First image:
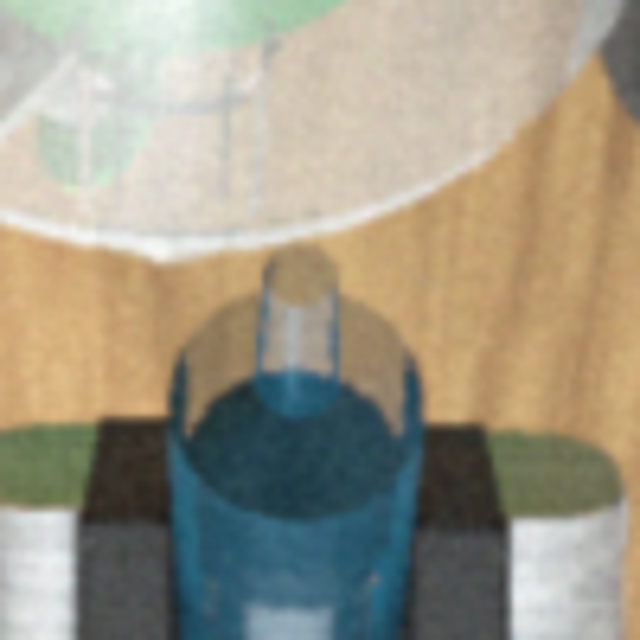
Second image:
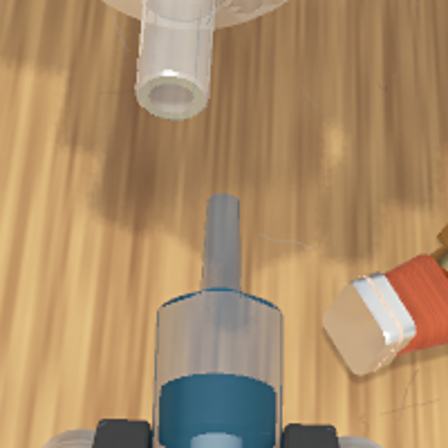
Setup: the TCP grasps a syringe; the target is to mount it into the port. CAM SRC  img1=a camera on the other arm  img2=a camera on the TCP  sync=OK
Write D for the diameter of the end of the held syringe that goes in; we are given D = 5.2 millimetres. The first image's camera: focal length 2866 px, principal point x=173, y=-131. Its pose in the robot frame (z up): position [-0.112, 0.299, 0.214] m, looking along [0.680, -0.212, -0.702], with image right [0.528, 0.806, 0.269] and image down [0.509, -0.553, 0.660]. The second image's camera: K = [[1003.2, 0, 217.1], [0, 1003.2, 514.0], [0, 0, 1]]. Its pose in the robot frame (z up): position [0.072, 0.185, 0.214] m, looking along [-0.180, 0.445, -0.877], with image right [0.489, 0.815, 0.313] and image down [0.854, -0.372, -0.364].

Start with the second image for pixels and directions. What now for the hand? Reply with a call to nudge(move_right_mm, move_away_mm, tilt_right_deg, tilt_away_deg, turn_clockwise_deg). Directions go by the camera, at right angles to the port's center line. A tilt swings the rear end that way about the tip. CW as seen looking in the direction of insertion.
nudge(-7.5, -2.1, -2, -1, 0)
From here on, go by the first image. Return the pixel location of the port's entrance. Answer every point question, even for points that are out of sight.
x=171, y=185
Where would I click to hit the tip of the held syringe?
x=300, y=273
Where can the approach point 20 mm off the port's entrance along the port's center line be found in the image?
x=168, y=366
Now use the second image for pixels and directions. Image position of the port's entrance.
x=171, y=98
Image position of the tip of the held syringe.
x=223, y=202
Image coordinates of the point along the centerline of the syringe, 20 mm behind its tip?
x=219, y=348
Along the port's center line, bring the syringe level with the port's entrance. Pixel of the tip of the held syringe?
x=228, y=113
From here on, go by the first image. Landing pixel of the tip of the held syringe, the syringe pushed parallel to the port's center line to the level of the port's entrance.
x=311, y=150
